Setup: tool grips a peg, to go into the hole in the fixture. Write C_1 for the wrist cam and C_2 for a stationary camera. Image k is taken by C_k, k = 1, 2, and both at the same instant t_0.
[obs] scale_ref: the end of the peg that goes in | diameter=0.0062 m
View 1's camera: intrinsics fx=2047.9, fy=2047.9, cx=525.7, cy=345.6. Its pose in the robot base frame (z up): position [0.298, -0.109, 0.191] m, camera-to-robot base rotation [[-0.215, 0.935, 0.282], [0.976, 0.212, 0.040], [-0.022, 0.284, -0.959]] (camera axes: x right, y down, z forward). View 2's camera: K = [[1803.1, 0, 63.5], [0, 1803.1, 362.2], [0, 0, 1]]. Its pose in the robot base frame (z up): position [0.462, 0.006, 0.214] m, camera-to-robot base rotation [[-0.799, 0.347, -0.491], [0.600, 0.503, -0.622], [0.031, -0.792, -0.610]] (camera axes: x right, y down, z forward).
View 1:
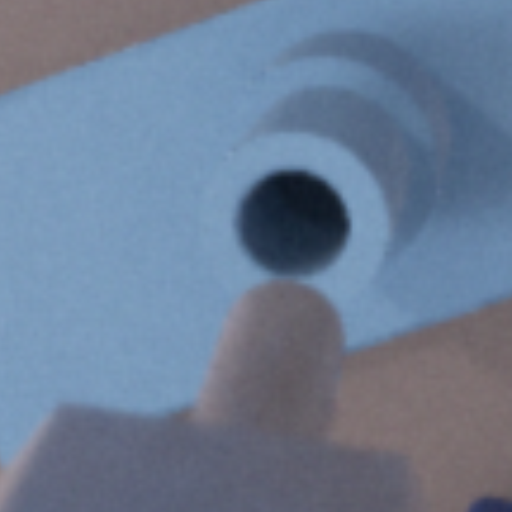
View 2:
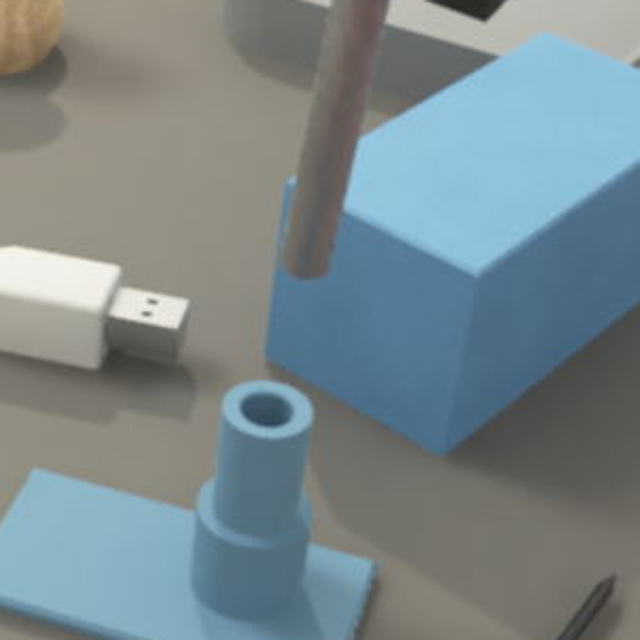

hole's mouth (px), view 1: [293, 225]
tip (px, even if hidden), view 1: [285, 334]
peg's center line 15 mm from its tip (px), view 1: [262, 427]
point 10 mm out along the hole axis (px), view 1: [270, 265]
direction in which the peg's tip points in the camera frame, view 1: [-0.05, -0.28, 0.96]
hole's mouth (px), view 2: [267, 408]
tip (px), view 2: [303, 269]
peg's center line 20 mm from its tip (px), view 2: [333, 128]
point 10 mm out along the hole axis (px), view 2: [275, 347]
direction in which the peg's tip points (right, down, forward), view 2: [-0.09, 0.76, 0.64]
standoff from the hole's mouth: 23.2 mm
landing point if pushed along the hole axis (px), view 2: [282, 418]
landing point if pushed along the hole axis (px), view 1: [335, 229]

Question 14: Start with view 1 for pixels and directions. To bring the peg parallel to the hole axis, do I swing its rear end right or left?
left

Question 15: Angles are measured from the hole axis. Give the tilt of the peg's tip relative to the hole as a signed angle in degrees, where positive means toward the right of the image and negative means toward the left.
-4°

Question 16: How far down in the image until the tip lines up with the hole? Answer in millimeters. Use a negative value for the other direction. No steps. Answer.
-0.2

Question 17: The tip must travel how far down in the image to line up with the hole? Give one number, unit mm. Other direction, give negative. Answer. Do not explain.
-0.2
